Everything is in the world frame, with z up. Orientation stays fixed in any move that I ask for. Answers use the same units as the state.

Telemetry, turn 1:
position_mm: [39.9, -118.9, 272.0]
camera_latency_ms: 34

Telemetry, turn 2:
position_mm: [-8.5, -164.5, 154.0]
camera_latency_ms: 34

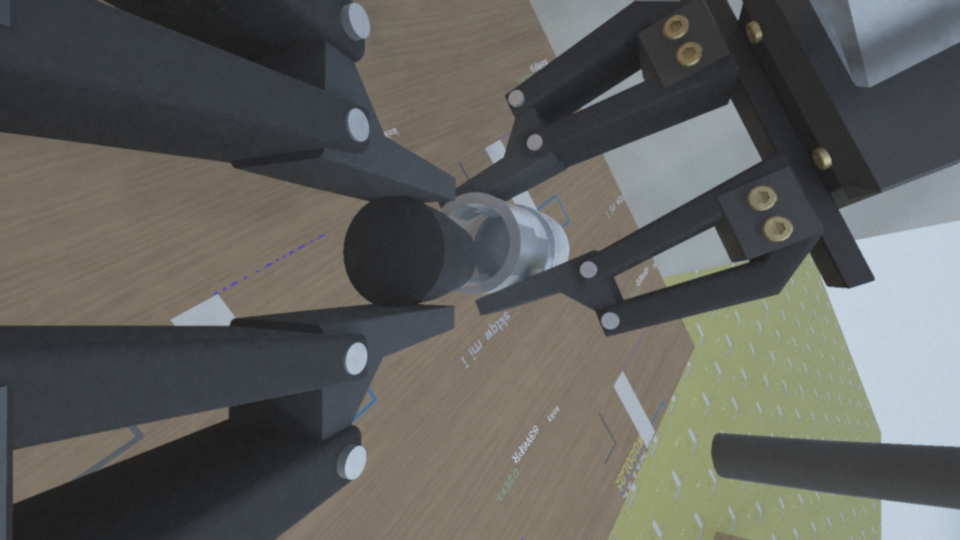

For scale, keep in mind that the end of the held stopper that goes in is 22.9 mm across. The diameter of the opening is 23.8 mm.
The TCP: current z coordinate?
154.0 mm
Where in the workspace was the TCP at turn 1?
[39.9, -118.9, 272.0]
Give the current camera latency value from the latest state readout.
34 ms
